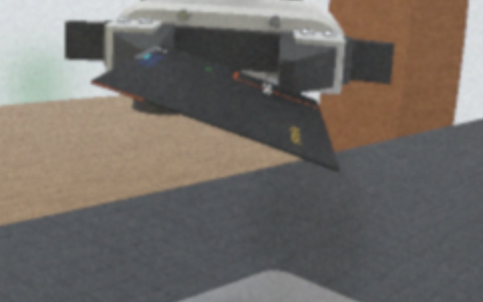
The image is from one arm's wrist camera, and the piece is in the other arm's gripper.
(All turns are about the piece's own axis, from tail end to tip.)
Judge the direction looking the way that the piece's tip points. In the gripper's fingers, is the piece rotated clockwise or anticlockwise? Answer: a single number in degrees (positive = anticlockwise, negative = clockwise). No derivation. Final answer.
+15

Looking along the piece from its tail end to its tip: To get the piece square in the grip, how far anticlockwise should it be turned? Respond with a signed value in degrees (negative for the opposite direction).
-15
